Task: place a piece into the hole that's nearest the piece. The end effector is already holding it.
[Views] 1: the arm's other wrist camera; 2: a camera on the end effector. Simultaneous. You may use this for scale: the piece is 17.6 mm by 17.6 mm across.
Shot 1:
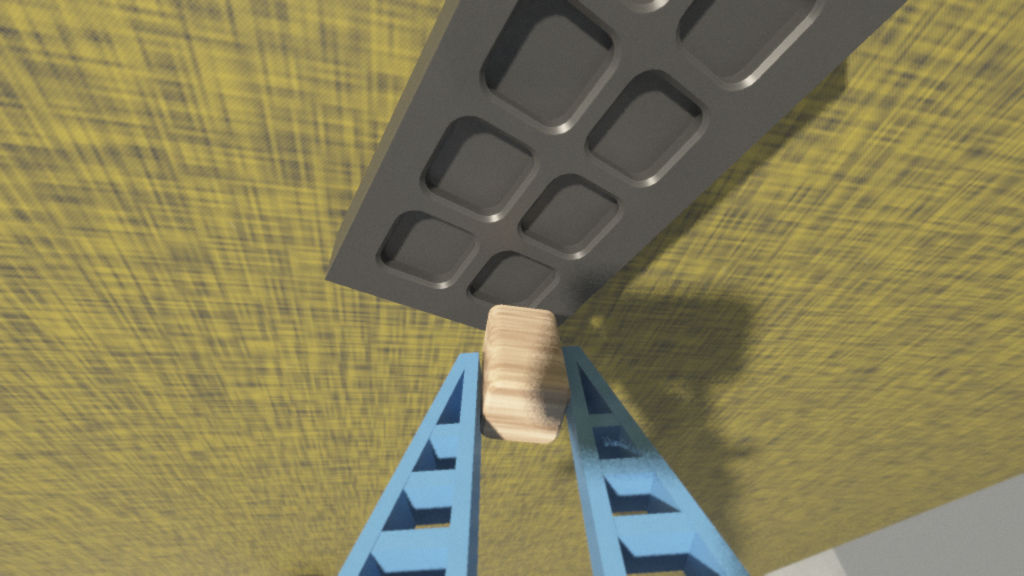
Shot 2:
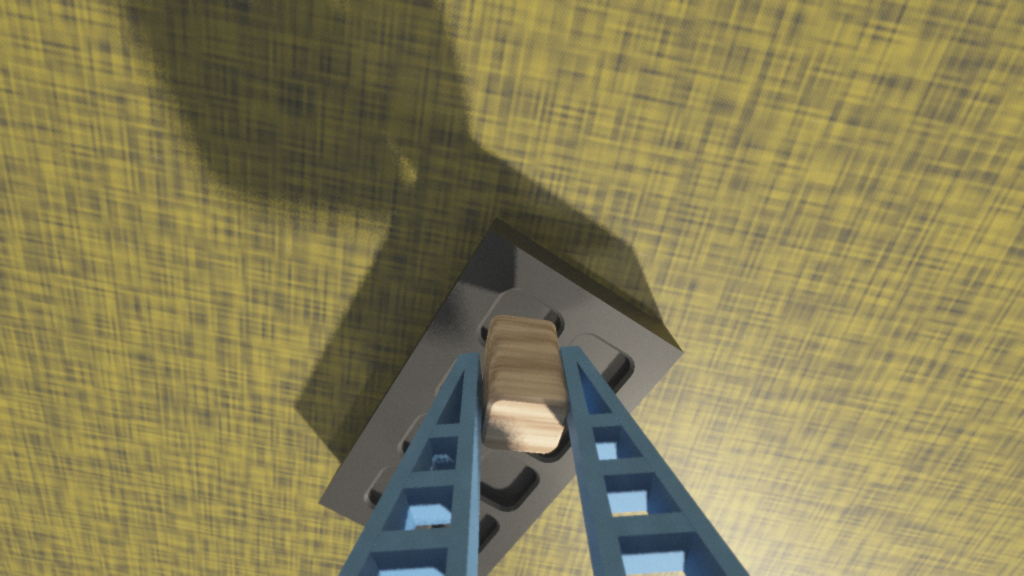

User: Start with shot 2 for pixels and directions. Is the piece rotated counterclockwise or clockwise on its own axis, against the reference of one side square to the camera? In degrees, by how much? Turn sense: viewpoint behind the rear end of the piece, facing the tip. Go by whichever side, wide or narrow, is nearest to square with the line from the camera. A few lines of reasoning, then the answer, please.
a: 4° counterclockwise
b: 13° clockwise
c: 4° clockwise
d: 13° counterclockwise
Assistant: Across its tip, its midline runs from [489, 337] to [547, 344]
Square to the camera, that would run from [489, 343] to [547, 339]
So it's rolled about 13° clockwise
=> b

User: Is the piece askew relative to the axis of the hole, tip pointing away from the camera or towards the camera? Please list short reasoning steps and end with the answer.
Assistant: Tip at [518, 341]
20 mm back along its center line: [522, 397]
If it were straight, that would be at [516, 380]
The difference has a component of 17.9 px away from the camera
At about 3.76 px/mm, that's 17.9 / 3.76 = 4.8 mm
Its rear end leans asin(4.8 / 20) = 14° that way, so its tip points towards the camera
=> Towards

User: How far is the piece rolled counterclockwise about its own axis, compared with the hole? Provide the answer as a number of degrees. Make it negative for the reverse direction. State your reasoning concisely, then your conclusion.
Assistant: Across its tip, its midline runs from [489, 337] to [547, 344]
Matched to the hole, that would run from [493, 329] to [542, 352]
So it's rolled about 23° counterclockwise
=> +23

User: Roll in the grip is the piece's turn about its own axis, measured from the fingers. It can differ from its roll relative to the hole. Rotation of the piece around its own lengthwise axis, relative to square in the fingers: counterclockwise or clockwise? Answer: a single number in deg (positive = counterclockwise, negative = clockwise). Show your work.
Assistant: Across its tip, its midline runs from [489, 337] to [547, 344]
Square in the fingers, that would run from [489, 343] to [547, 339]
So it's rolled about 13° clockwise
=> -13

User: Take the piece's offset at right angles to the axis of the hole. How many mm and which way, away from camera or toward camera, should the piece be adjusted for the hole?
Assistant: 3.1 mm away from the camera.

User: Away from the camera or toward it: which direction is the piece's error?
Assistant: Toward the camera.
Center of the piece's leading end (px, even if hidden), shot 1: [518, 332]
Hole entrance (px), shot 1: [512, 286]
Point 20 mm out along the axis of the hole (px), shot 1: [521, 342]
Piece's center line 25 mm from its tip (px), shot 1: [523, 402]
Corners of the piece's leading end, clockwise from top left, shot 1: [493, 304], [553, 312], [541, 357], [484, 351]
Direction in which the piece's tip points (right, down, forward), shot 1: [-0.03, -0.53, 0.85]
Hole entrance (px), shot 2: [520, 329]
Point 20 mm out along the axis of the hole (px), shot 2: [518, 361]
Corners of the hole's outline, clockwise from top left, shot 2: [509, 285], [566, 320], [529, 370], [474, 337]
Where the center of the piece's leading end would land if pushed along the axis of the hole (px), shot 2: [520, 320]
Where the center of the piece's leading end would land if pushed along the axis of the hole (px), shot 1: [512, 293]
